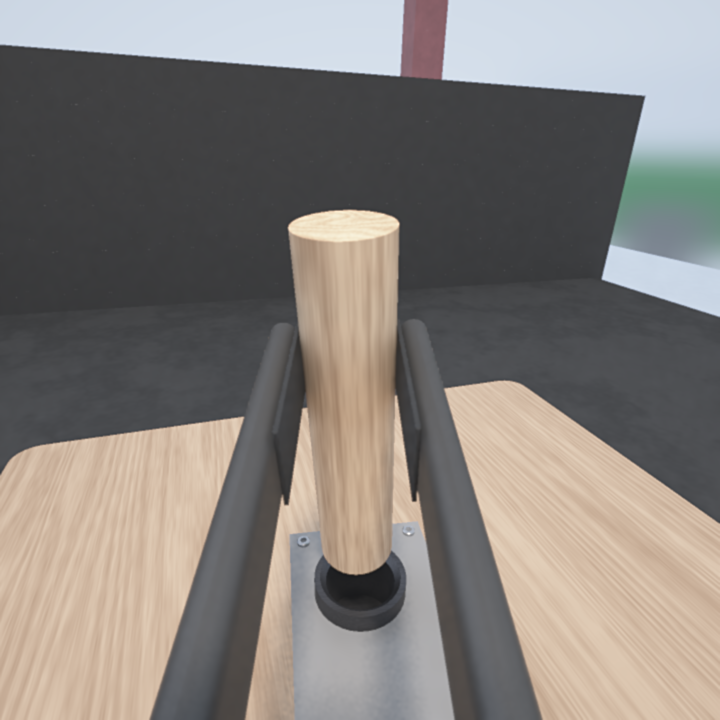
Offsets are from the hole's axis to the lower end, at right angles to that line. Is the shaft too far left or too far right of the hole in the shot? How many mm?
Left, 1.6 mm
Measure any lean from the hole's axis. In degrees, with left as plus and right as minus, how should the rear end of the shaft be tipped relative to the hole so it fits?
-2°
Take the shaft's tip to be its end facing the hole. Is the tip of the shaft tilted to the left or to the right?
The tip is tilted to the right.
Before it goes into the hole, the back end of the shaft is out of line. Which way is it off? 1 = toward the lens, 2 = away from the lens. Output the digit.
1
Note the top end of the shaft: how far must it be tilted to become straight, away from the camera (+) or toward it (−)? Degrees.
8°
